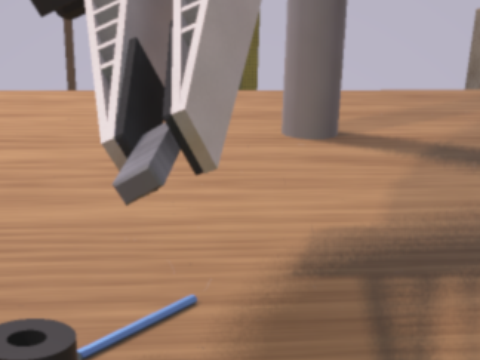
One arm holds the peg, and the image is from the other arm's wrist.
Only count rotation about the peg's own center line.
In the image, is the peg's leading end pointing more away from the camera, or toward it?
Toward

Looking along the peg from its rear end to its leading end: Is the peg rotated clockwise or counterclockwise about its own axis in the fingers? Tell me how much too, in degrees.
Clockwise, 7 deg

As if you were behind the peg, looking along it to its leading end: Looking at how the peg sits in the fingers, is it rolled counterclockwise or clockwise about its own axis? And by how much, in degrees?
Clockwise, 7 deg

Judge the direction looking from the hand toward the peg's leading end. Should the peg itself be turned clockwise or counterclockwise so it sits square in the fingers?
Counterclockwise
